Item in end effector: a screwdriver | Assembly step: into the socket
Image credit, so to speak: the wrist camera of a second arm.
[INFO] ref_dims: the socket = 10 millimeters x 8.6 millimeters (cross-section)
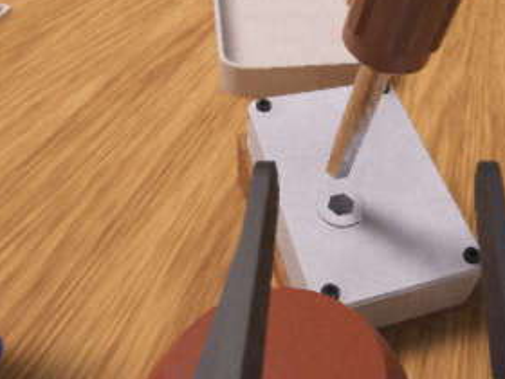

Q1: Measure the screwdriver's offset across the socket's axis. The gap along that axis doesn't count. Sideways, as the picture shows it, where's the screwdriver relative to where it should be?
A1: Too far left

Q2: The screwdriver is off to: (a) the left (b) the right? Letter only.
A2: a

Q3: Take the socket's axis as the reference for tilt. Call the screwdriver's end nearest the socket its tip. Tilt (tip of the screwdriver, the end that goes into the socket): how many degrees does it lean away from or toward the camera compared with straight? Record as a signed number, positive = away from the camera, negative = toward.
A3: -3.3°

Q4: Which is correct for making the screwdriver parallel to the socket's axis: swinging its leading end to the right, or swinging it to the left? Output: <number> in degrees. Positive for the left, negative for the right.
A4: -6.4

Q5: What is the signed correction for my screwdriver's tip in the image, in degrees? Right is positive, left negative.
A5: 6.4°

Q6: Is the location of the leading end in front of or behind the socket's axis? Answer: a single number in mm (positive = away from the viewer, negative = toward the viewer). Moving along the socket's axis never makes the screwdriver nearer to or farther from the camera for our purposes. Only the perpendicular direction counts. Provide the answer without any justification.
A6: 3.7

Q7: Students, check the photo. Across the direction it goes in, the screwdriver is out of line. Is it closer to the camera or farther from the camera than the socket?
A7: Farther

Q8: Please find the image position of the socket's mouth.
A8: (341, 204)

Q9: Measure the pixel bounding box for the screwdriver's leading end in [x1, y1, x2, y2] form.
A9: [326, 162, 347, 178]

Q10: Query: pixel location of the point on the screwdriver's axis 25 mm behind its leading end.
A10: (356, 118)

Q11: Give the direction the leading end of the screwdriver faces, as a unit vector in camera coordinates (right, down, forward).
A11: [-0.28, 0.72, 0.63]

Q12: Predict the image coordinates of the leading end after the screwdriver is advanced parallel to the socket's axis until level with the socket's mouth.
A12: (332, 193)
